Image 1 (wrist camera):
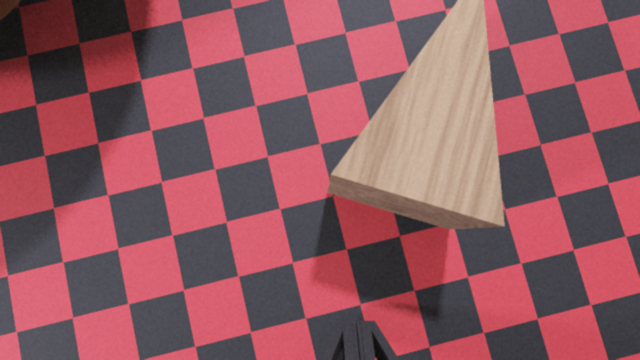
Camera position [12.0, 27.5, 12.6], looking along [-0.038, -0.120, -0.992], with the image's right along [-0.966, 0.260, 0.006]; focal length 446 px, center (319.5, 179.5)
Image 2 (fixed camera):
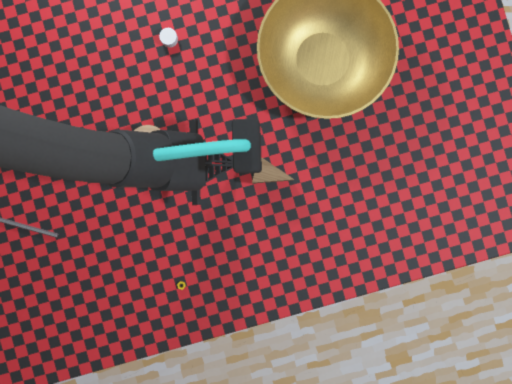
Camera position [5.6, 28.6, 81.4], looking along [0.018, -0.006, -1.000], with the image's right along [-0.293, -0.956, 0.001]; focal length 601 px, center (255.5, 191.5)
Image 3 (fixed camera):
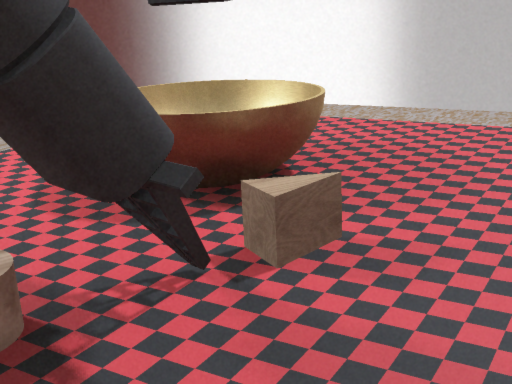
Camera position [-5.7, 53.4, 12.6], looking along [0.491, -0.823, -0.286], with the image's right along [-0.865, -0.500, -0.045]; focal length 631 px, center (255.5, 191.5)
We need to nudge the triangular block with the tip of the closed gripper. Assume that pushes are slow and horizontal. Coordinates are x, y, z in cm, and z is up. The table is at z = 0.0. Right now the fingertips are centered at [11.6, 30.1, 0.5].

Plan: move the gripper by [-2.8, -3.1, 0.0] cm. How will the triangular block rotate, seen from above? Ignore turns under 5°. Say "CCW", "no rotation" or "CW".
CCW

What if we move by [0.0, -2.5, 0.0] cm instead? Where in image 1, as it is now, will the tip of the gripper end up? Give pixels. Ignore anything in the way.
[330, 235]
